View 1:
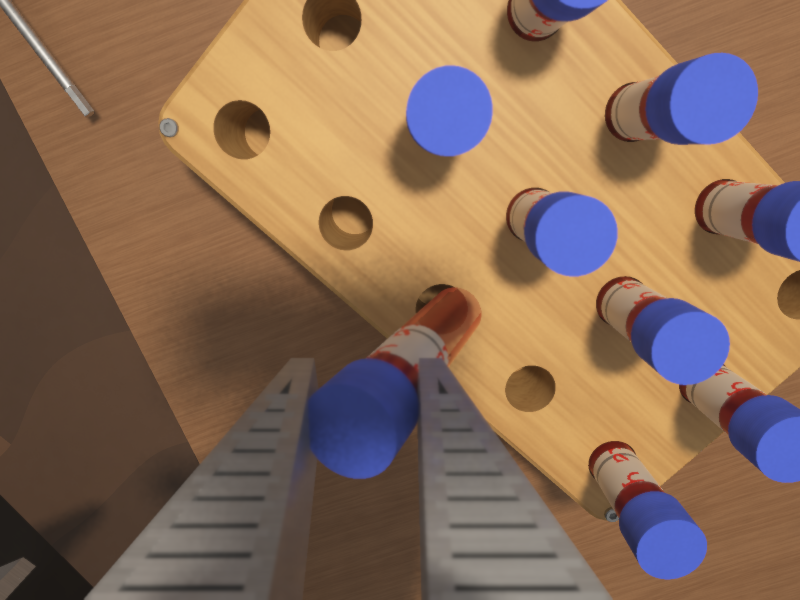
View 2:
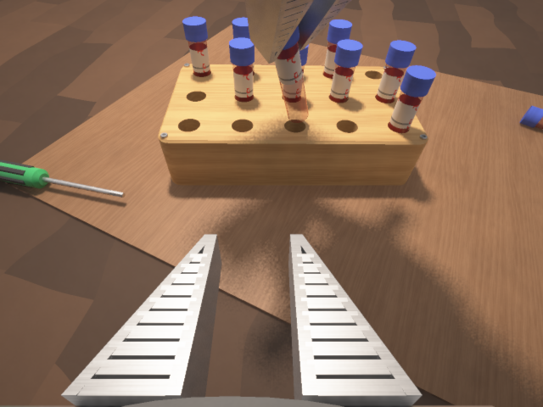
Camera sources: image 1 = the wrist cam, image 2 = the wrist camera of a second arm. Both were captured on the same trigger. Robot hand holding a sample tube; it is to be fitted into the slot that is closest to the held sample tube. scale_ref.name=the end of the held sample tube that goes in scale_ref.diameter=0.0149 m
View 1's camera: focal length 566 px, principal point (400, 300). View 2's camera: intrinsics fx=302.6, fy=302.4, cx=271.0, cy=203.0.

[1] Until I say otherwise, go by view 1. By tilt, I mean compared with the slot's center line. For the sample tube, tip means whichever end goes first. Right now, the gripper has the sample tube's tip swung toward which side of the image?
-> Right
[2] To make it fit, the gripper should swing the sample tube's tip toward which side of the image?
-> Left
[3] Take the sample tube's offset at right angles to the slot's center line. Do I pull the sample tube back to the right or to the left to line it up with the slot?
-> left
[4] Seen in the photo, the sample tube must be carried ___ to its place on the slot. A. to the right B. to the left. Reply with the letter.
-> B
